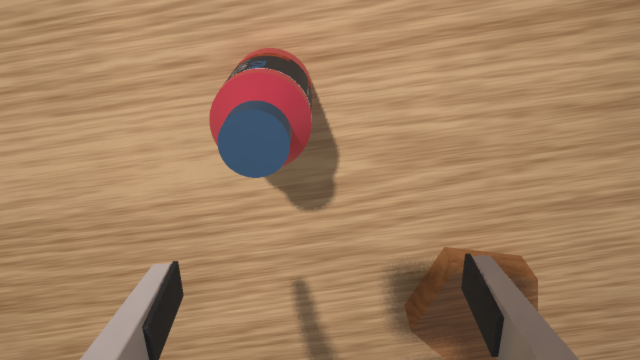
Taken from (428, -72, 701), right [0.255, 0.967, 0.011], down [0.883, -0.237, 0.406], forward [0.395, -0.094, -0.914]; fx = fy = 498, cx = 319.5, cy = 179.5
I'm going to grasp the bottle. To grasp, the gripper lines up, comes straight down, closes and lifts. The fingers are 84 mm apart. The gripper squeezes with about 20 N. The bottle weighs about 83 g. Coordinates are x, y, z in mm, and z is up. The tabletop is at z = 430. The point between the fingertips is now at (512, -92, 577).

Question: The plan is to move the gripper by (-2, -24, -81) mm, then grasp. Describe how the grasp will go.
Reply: A finger catches its edge, and pushes it aside.

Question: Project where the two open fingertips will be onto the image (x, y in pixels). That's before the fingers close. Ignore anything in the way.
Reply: (172, 181) and (359, 177)

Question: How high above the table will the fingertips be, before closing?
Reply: 66 mm

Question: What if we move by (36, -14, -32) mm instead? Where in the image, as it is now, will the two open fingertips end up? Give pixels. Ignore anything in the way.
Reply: (201, 311) and (417, 305)

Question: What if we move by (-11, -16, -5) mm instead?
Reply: (121, 250) and (399, 243)

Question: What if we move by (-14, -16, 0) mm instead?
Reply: (111, 252) and (400, 245)

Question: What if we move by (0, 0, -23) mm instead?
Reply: (197, 239) and (444, 232)

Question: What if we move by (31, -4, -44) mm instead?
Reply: (225, 277) and (433, 271)

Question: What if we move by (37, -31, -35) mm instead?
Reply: (164, 317) and (375, 312)

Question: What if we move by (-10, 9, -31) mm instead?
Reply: (216, 197) and (459, 191)

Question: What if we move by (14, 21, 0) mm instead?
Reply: (263, 298) and (538, 291)
